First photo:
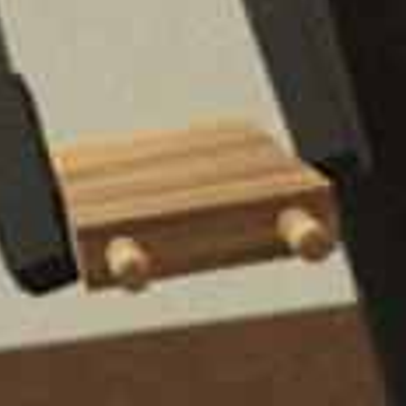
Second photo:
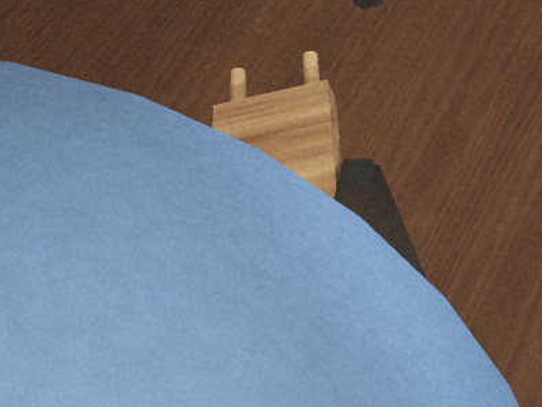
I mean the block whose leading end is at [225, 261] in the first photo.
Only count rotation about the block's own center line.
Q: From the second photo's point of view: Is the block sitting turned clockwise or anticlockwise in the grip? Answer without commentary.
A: anticlockwise
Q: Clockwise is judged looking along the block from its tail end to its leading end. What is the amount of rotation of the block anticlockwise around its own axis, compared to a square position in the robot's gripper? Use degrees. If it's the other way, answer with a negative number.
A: 12
